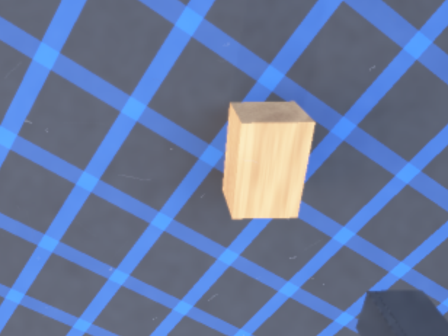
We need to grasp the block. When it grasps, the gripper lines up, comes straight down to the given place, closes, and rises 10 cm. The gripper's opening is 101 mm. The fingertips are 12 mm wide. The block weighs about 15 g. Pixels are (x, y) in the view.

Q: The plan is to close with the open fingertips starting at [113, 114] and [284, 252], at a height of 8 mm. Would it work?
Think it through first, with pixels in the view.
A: Way in: clear.
The fingers overlap it by 16 mm from their tips.
They meet a corner or a slope.
That's too steep for friction to hold.
Answer: No.
